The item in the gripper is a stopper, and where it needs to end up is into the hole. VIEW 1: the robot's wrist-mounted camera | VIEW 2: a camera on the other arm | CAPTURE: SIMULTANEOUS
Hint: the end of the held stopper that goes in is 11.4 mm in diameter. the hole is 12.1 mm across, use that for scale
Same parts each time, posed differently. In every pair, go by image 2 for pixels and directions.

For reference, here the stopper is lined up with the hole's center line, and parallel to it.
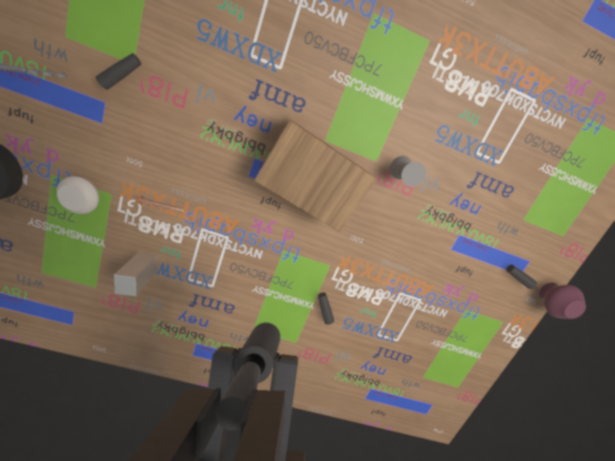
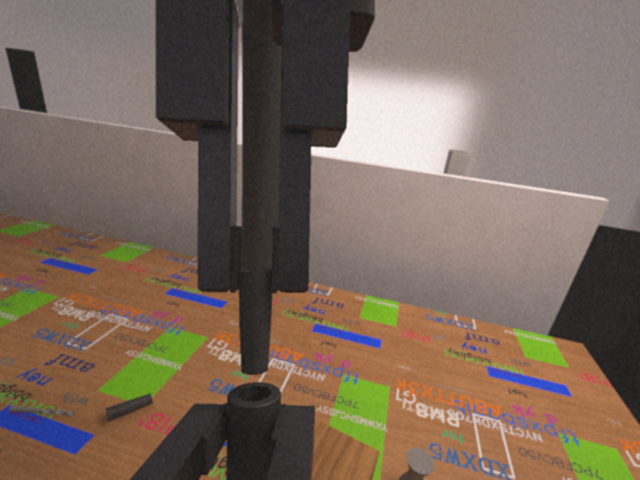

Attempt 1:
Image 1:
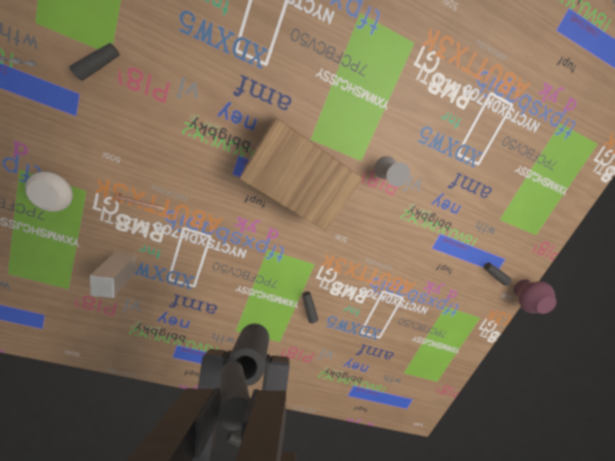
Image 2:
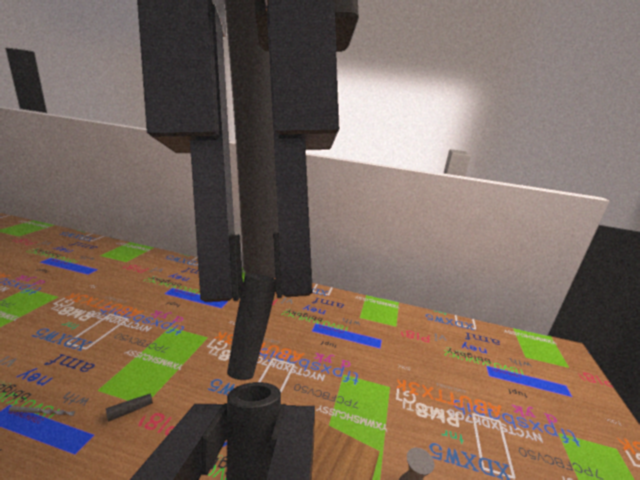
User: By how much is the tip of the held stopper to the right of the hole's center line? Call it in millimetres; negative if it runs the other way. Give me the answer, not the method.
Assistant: -5.0

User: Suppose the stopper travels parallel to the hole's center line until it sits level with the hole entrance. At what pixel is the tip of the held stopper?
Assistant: (240, 392)

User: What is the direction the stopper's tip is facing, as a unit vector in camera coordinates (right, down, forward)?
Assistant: [-0.22, 0.97, 0.04]

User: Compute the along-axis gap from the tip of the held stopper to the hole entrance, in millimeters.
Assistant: 6.8
